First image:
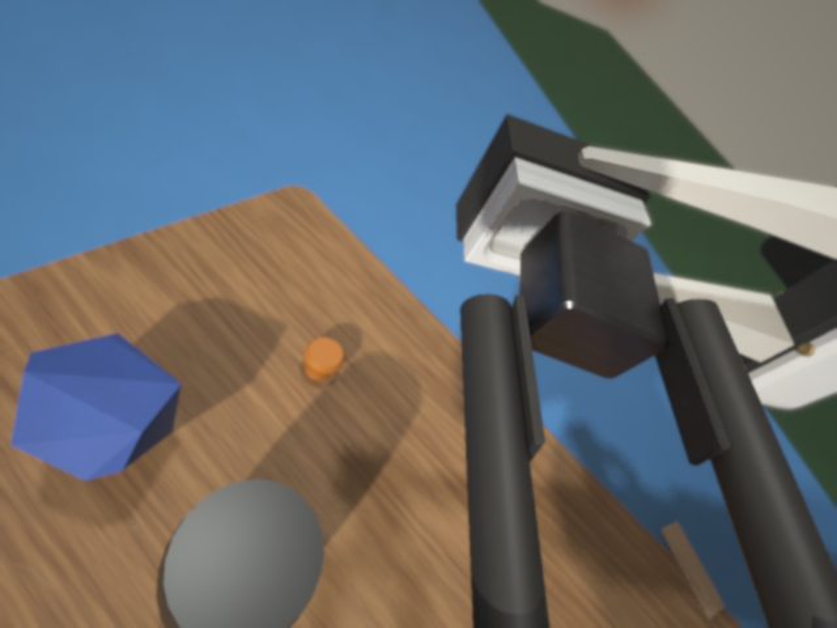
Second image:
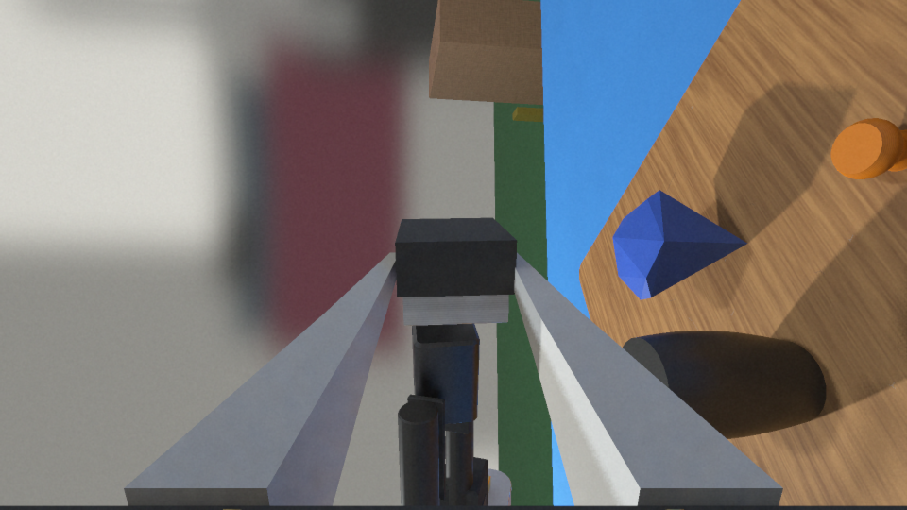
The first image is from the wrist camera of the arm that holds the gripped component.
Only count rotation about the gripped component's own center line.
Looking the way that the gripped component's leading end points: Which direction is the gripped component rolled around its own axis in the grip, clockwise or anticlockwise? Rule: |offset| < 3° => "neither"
Clockwise

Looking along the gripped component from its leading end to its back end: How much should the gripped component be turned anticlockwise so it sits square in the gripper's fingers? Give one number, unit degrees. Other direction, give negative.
-22.1

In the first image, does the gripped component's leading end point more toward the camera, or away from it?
Away
